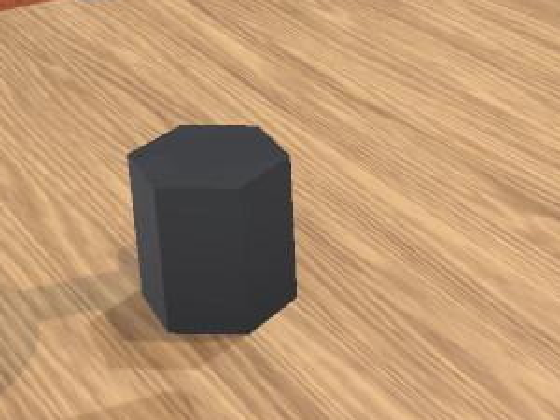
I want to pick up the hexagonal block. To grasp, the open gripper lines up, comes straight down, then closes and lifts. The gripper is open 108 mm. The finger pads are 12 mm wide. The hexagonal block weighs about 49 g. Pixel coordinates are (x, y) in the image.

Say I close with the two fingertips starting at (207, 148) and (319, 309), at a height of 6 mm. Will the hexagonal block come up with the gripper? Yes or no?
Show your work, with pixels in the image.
Way in: clear.
The fingers overlap it by 38 mm from their tips.
They only catch its edge, so the first finger pushes it aside.
Answer: No
